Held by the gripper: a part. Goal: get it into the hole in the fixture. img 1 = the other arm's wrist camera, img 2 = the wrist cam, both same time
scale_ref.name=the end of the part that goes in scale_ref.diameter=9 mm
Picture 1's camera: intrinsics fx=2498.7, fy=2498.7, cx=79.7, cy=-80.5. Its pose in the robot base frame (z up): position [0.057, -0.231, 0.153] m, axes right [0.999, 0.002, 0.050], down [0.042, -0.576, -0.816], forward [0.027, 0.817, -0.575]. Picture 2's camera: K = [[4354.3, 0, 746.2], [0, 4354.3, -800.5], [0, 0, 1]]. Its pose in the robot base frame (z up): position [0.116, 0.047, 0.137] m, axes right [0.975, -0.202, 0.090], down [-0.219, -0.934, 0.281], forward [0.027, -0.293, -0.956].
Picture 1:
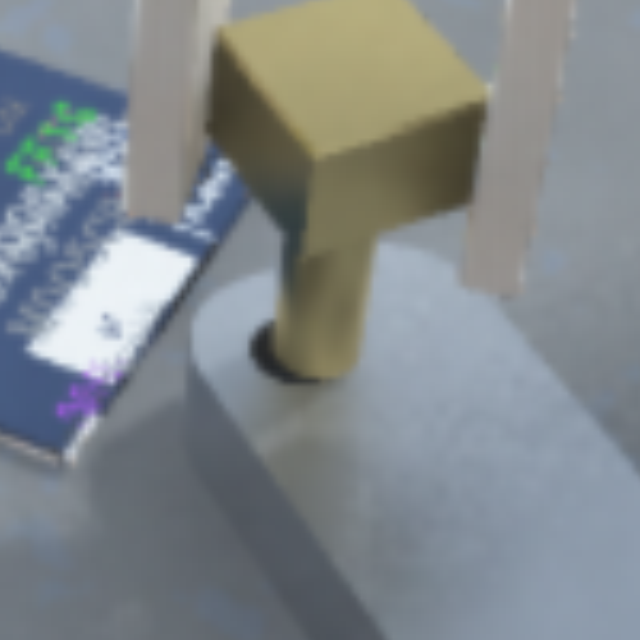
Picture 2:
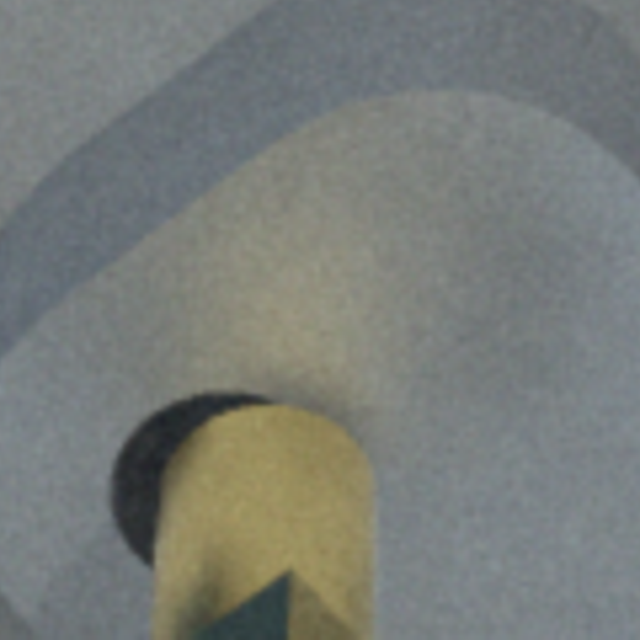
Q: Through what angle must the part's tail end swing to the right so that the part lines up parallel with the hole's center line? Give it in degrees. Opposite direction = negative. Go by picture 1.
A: 1
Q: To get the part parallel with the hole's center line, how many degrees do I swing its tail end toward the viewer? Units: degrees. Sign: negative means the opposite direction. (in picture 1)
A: -1
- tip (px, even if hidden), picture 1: [316, 351]
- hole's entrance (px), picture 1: [296, 350]
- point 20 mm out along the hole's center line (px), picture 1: [317, 199]
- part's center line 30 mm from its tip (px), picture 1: [345, 122]
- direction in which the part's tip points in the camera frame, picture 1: [-0.04, 0.80, 0.59]
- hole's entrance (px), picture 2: [222, 490]
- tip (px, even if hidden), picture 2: [268, 487]
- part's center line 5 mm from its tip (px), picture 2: [265, 559]
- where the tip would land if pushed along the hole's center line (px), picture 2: [268, 484]
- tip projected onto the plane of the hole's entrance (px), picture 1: [315, 353]
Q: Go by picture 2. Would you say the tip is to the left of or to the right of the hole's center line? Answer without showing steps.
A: right
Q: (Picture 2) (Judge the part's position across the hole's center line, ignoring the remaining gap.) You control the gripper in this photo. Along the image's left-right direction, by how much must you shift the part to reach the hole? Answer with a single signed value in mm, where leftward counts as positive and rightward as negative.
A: +1.9 mm
